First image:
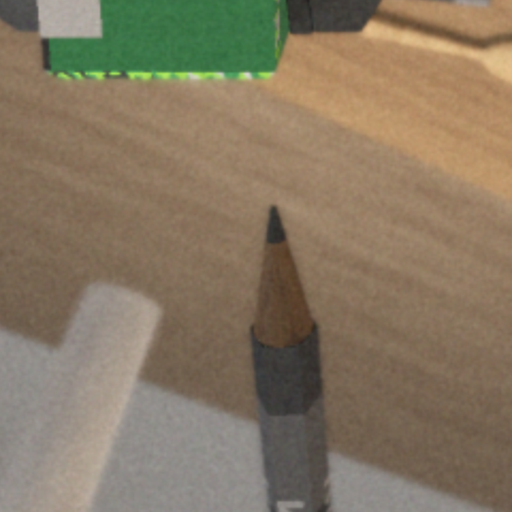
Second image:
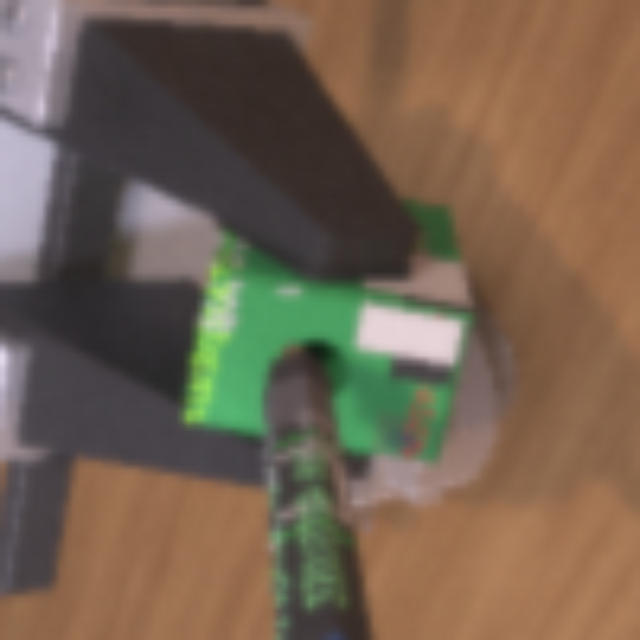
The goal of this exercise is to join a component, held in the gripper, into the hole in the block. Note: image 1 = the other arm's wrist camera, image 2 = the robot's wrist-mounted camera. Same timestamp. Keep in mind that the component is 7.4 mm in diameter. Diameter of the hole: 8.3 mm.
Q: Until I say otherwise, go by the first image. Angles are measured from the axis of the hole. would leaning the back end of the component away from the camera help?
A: no

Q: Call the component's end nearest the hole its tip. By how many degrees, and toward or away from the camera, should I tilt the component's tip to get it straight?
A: 2 degrees, away from the camera.

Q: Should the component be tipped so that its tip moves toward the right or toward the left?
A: Its tip should move toward the right.

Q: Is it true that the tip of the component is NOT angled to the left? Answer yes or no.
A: no

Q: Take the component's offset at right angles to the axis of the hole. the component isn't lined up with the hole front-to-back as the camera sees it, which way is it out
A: forward, toward the camera
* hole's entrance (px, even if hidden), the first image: [190, 33]
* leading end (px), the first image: [273, 206]
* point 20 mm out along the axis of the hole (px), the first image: [198, 211]
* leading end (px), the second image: [291, 345]
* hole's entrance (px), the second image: [315, 371]
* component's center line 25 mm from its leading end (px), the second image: [299, 415]
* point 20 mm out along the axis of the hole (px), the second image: [312, 431]
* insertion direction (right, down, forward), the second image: [-0.08, -0.31, 0.95]
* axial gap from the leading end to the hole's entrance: 17 mm
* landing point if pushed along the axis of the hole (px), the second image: [295, 299]
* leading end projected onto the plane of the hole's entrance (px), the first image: [269, 45]

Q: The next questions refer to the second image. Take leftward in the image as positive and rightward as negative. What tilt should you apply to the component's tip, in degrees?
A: -3°
